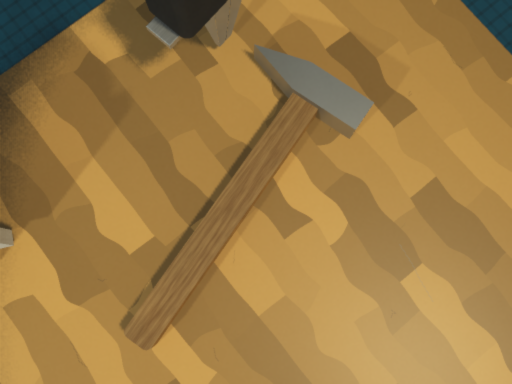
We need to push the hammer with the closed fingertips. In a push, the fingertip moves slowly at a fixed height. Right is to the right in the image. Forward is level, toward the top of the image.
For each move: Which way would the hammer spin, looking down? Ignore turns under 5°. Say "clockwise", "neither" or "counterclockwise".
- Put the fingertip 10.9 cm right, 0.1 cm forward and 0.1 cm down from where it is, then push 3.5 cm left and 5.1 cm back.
neither
